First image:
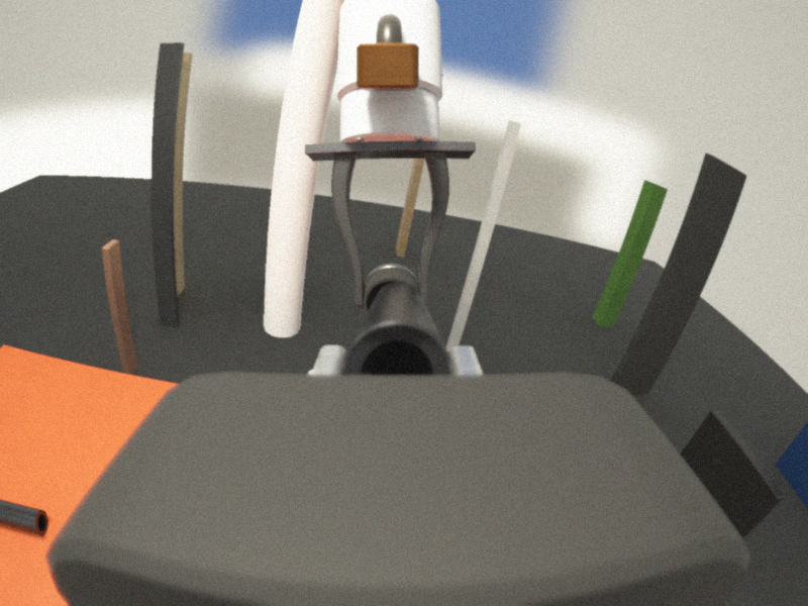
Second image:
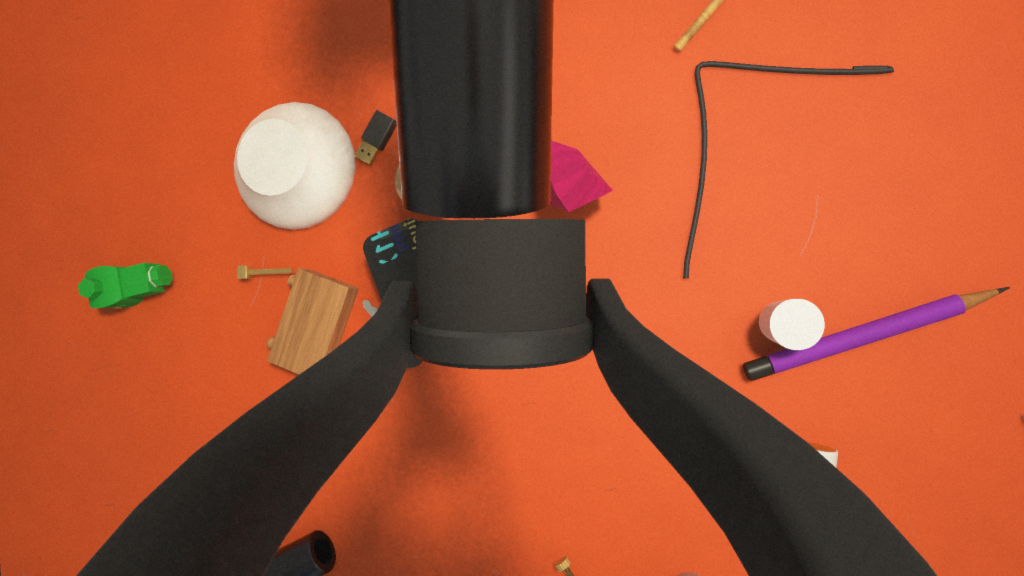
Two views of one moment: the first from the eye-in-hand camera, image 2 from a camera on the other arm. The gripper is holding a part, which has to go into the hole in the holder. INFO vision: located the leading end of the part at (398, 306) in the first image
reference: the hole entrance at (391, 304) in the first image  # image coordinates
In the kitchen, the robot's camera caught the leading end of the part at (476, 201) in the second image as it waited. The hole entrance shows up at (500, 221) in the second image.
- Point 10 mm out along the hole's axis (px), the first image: (390, 311)
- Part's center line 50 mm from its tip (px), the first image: (398, 320)
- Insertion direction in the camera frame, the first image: [-0.01, -0.38, 0.92]
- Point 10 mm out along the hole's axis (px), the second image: (500, 168)
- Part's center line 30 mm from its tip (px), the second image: (472, 28)
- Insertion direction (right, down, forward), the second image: [0.01, 1.00, 0.09]
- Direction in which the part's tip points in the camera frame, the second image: [0.00, 0.94, 0.34]
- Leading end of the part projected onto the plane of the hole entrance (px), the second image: (477, 221)
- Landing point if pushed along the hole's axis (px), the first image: (398, 303)
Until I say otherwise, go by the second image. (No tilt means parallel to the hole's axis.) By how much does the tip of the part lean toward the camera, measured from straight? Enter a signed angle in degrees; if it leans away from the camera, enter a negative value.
-15°
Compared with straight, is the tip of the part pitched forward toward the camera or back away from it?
The tip is pitched back away from the camera.
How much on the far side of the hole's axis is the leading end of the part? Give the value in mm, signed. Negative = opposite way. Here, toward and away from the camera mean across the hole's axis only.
-0.5
